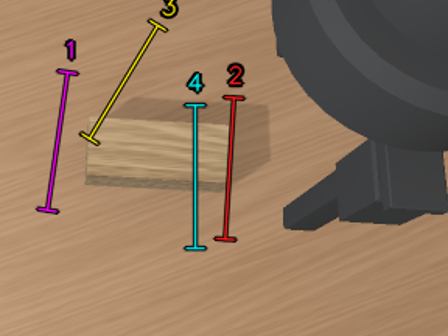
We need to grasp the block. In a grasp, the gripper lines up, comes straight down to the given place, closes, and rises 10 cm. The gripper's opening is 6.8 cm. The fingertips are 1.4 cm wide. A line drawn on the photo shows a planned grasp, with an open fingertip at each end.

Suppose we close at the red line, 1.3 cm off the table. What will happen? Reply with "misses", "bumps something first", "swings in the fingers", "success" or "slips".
success
